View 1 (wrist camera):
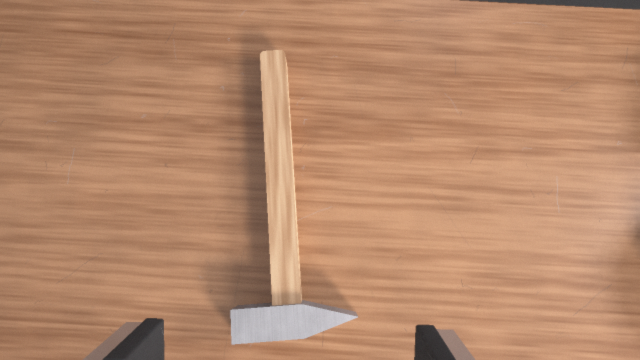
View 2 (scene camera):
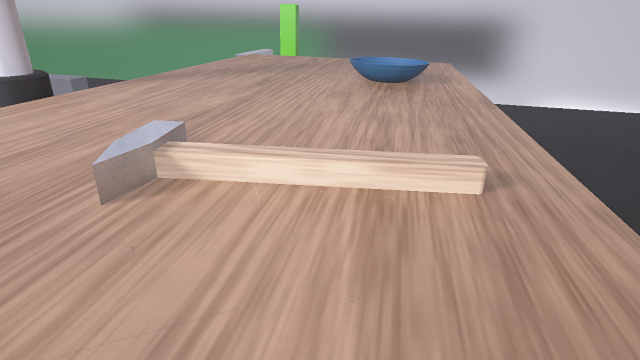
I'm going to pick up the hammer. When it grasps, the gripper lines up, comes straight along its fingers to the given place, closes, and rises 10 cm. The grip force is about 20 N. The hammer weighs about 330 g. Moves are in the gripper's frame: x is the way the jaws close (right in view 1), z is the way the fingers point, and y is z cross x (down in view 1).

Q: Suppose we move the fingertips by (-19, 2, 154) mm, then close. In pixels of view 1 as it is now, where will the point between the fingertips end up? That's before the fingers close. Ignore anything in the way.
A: (281, 248)

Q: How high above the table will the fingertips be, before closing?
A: 11 mm

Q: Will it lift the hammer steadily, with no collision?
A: Yes
